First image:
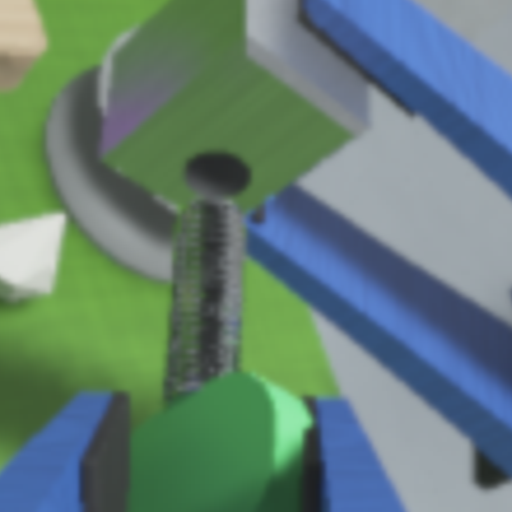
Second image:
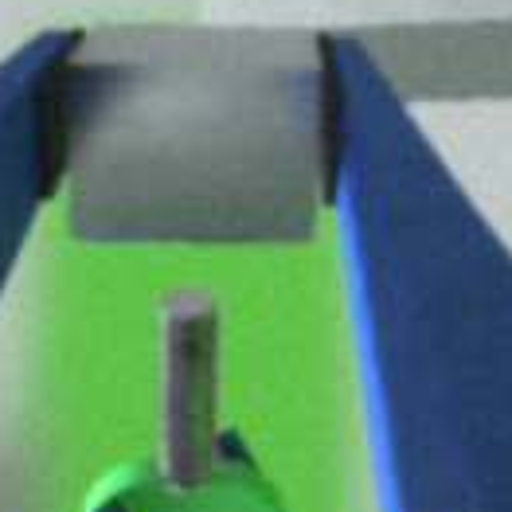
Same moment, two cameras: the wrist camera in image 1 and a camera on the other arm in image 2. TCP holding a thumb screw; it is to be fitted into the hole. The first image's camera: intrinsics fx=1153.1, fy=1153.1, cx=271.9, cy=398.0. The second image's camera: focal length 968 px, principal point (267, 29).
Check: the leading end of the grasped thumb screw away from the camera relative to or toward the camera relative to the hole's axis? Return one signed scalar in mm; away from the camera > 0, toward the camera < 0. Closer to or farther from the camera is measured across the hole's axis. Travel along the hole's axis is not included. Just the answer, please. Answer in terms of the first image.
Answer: -9.4
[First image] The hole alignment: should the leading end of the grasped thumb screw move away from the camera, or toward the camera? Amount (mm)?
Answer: away, 9.4 mm
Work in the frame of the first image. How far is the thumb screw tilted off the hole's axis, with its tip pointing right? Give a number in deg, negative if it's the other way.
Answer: 0
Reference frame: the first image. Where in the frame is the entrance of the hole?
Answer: (217, 175)
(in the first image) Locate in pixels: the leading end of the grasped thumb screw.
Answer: (211, 219)
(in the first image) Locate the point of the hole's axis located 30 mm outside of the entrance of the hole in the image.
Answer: (208, 332)
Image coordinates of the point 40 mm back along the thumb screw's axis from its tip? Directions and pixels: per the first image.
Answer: (196, 468)
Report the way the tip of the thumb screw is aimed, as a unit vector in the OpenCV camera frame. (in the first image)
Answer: [0.02, -0.84, 0.54]
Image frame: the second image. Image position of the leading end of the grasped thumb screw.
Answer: (188, 300)
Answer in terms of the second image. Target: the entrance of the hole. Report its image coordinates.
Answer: (232, 216)
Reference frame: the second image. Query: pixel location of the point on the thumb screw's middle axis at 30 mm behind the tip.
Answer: (186, 464)
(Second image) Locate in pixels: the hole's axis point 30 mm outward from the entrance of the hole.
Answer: (229, 395)
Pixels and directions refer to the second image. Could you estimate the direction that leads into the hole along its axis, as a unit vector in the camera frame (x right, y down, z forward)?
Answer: [0.03, -0.97, -0.22]
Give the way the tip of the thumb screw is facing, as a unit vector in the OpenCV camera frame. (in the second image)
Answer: [0.03, -0.97, -0.22]
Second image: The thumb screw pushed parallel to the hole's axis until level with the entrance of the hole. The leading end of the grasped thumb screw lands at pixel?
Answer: (189, 199)
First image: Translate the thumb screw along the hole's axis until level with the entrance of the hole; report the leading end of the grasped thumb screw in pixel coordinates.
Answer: (216, 131)
